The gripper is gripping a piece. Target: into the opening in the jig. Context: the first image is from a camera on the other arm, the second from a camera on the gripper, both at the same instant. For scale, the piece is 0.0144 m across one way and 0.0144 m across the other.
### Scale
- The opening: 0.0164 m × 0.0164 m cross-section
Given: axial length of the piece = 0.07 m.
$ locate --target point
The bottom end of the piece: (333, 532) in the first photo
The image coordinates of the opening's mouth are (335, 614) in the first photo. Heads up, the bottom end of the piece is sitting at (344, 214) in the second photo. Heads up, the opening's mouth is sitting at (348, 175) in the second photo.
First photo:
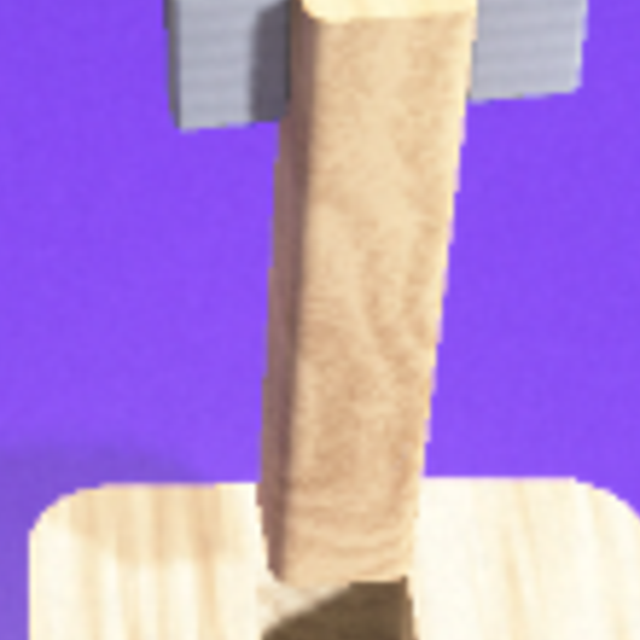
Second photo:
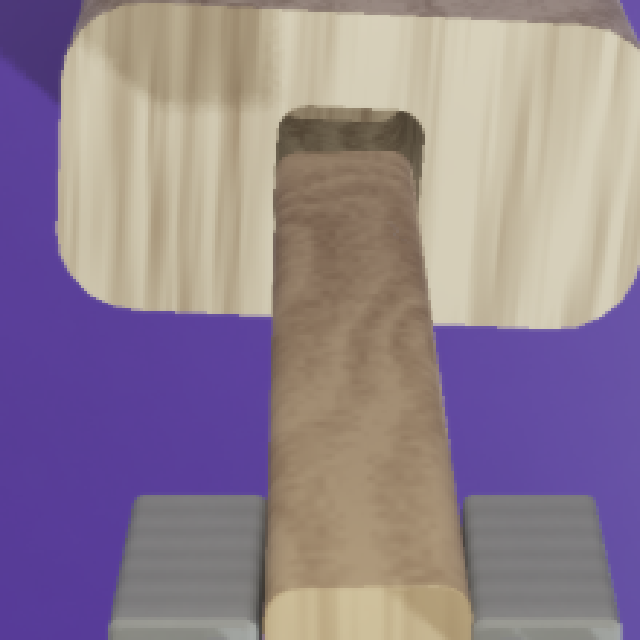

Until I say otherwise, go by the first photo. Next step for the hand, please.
Turn the piece 4° clockwise, as seen from its rear end. Move the piece 0.9 mm right and 0.9 mm closer to the camera. Then push it straight in.
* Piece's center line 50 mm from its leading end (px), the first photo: (365, 150)
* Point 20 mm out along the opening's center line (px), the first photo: (346, 482)
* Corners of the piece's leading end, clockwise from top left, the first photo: (253, 486), (391, 477), (415, 579), (272, 589)
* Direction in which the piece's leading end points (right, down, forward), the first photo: [0.07, 0.70, 0.71]
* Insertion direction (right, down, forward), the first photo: [0.07, 0.70, 0.71]
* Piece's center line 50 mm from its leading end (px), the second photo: (359, 502)
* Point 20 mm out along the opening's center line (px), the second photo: (353, 261)
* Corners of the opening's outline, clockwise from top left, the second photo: (279, 103), (426, 111), (415, 244), (271, 237)
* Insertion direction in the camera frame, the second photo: [-0.03, -0.27, 0.96]
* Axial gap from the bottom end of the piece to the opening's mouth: 11.6 mm
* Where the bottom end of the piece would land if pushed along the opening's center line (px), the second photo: (341, 166)
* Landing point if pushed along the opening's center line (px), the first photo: (326, 607)
